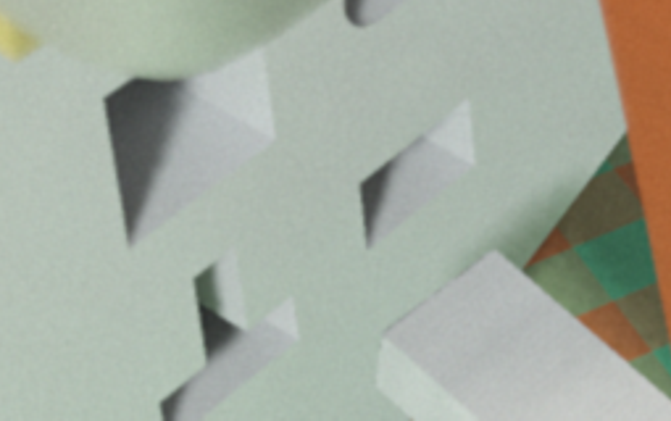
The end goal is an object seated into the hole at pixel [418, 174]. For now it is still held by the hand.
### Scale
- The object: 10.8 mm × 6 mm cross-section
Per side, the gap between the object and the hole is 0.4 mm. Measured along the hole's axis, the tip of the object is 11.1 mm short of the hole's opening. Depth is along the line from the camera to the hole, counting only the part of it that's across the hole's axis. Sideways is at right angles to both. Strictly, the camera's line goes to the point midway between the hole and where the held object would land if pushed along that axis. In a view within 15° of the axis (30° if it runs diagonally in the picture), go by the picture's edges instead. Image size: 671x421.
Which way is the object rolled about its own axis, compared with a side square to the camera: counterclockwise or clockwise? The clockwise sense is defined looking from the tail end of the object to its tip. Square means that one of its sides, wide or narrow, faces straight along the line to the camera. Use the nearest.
clockwise
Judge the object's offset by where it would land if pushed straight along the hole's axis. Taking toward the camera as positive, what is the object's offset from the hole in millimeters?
6.3 mm
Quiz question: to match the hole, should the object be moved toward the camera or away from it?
Away from it
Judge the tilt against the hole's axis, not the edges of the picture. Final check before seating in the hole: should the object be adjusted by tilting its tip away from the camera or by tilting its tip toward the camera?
It should be adjusted by tilting its tip 10° away from the camera.
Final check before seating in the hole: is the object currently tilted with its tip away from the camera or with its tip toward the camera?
It is tilted with its tip 10° toward the camera.
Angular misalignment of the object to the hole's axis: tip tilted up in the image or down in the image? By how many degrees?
10° up
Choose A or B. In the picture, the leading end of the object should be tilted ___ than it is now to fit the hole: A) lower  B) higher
A
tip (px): (431, 313)
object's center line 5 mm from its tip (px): (481, 357)
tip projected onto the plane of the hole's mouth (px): (318, 247)
